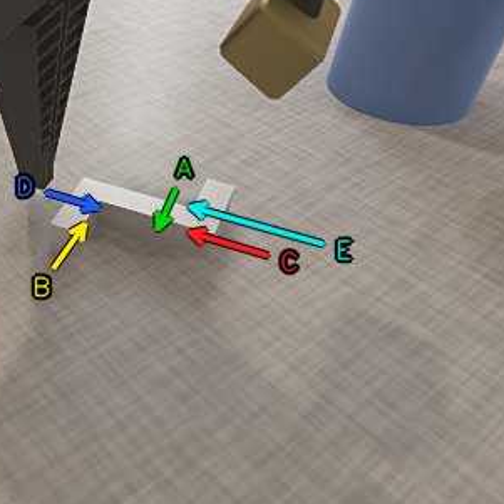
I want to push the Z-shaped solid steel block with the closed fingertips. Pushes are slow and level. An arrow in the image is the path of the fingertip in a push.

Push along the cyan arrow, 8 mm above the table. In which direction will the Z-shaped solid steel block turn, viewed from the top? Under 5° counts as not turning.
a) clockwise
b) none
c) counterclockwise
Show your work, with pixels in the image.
The push goes from (321, 243) to (190, 206).
In the image, it goes mostly left.
The center of mass is at (143, 217).
The push's line passes above the center of mass.
Pushing left, above the center of mass, turns it counterclockwise.
Answer: c
